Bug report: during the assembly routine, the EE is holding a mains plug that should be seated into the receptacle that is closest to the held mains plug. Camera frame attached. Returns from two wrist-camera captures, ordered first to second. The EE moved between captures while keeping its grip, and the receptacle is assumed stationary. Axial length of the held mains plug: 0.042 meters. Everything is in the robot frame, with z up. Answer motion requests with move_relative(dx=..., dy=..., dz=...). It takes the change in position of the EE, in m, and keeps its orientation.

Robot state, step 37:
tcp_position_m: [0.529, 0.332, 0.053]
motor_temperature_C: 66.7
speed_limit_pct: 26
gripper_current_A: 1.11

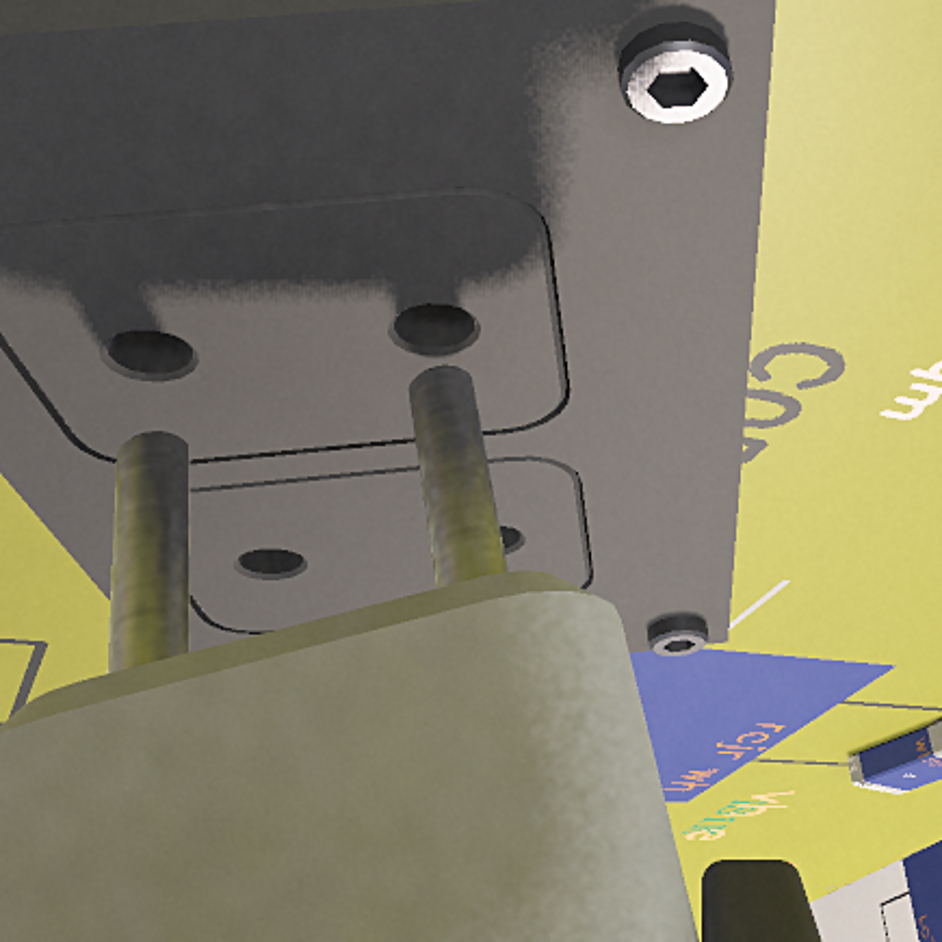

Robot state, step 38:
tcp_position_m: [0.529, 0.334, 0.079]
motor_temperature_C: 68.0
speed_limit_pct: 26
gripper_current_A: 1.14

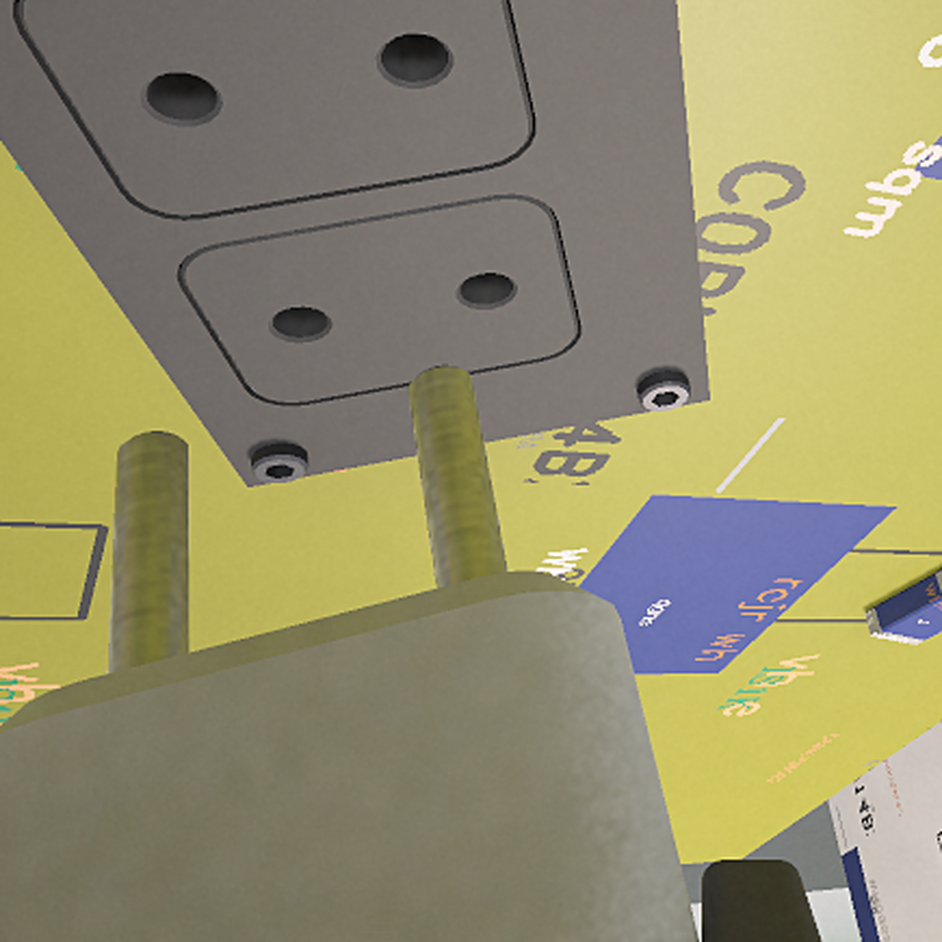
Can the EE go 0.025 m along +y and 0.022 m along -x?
move_relative(dx=-0.022, dy=0.025, dz=0.000)

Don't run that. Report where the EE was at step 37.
[0.529, 0.332, 0.053]
